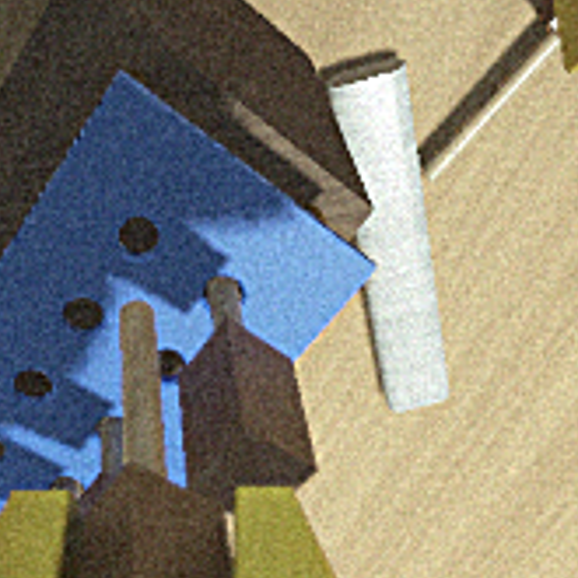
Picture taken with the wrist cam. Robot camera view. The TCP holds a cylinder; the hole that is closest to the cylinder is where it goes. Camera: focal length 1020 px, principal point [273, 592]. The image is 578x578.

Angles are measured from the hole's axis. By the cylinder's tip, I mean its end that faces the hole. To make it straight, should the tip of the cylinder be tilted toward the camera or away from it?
The tip should be tilted 2° away from the camera.
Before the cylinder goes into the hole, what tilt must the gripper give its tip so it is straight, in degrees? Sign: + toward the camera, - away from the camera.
-2°
